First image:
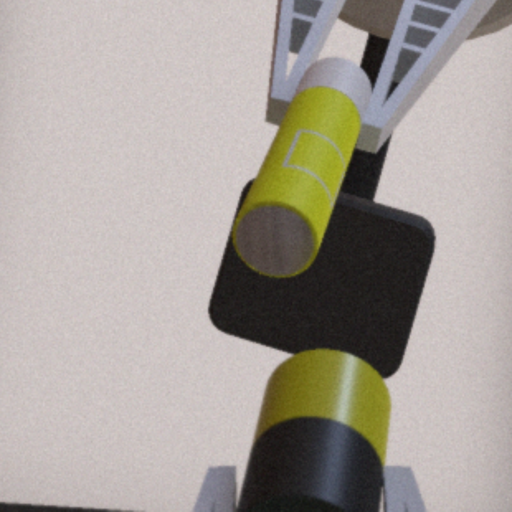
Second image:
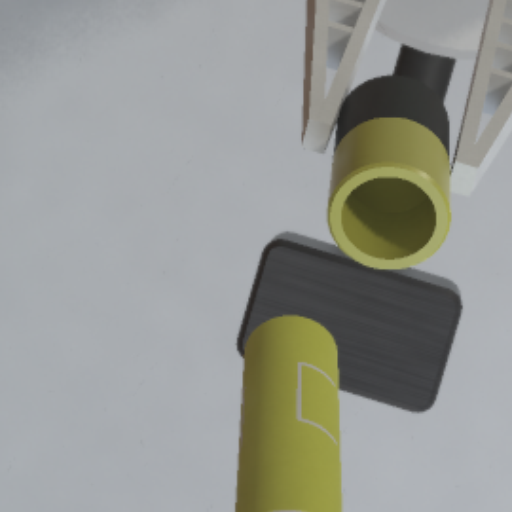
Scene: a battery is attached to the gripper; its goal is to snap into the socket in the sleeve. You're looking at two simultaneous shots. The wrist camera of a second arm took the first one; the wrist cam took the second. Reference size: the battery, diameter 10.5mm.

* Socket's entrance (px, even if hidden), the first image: (328,399)
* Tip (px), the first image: (274,241)
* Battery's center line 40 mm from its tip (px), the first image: (331,100)
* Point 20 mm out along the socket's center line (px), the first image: (345,300)
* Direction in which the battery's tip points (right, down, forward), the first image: [-0.18, 0.40, -0.90]
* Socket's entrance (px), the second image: (388,218)
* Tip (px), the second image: (290,352)
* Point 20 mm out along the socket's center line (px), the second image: (384,313)
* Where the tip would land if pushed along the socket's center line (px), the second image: (299,288)
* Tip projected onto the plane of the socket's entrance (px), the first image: (257,305)

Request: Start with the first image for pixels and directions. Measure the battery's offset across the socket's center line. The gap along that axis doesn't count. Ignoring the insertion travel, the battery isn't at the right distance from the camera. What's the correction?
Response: Move it farther from the camera.

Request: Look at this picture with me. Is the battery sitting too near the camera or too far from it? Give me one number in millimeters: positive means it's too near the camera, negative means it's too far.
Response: +10.5 mm

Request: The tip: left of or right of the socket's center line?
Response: Left

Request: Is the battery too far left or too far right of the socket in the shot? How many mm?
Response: Left, 10.0 mm

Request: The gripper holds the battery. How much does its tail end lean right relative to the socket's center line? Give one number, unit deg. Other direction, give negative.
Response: +4

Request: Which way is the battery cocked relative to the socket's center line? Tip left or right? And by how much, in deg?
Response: Left, 4 degrees

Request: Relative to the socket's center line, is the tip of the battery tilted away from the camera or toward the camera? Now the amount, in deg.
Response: 0 degrees

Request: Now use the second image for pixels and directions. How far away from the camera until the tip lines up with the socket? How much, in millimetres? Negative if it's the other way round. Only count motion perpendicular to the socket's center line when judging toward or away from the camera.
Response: -10.8

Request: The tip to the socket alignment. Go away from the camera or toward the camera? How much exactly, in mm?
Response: Toward, 10.8 mm
